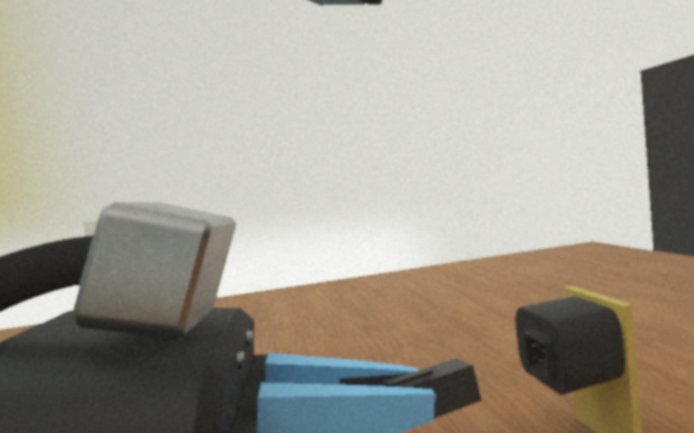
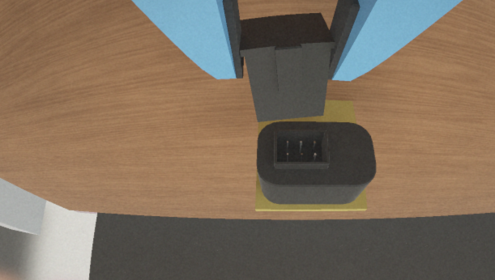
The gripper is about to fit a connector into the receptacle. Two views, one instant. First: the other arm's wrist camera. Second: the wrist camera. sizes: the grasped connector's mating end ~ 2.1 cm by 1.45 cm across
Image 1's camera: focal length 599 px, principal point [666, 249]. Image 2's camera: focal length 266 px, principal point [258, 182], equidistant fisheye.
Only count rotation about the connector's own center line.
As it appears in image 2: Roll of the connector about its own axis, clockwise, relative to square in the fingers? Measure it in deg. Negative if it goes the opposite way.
-4
